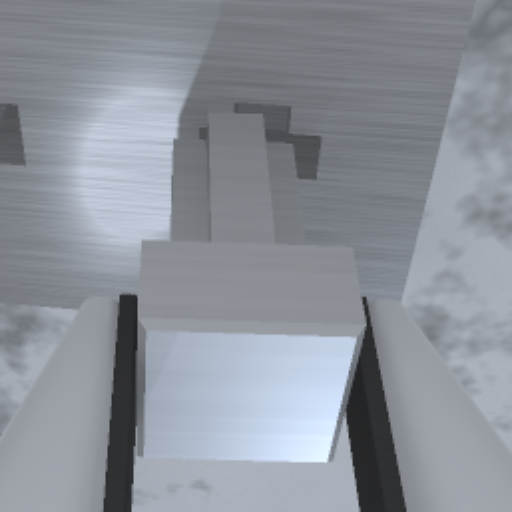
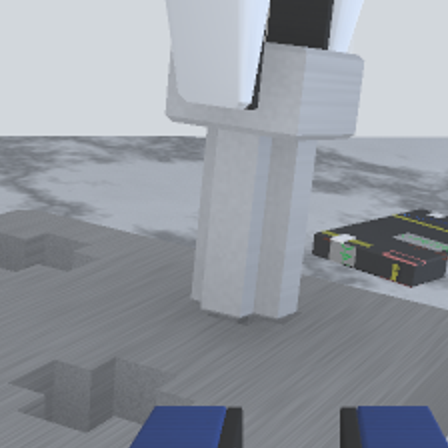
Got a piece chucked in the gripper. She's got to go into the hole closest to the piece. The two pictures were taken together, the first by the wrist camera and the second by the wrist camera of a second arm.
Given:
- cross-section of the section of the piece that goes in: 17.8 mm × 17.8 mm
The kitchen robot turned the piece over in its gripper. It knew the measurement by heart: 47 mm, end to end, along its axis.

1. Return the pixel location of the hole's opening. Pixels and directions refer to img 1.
x=258, y=154

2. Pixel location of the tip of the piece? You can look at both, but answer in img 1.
x=231, y=160

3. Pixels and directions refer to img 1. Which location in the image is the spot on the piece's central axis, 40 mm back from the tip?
x=241, y=357

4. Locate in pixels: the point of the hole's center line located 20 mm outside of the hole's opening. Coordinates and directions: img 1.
x=250, y=244

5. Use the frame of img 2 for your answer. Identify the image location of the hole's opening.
x=249, y=307

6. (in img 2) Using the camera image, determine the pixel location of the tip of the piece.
x=243, y=308

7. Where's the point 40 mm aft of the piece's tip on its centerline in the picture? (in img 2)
x=267, y=84

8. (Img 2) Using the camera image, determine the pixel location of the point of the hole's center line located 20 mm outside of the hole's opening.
x=259, y=203

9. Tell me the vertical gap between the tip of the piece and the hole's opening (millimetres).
1 mm

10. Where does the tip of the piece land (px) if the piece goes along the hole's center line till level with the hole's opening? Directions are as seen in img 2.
x=242, y=314

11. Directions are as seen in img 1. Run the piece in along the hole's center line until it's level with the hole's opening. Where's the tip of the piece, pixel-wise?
x=231, y=155

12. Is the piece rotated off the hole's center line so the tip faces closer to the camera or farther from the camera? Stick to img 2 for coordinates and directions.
closer

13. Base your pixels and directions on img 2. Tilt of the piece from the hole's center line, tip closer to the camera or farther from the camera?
closer

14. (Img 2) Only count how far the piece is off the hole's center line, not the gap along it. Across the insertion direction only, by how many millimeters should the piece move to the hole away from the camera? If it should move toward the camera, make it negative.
+4 mm

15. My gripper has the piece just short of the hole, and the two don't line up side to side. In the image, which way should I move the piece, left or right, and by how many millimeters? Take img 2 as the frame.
Right, 1 mm

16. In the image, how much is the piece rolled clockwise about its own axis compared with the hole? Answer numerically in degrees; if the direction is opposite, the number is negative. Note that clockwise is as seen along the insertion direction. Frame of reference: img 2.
+2

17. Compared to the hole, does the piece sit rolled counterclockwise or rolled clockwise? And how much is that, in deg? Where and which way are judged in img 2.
clockwise, 2 deg
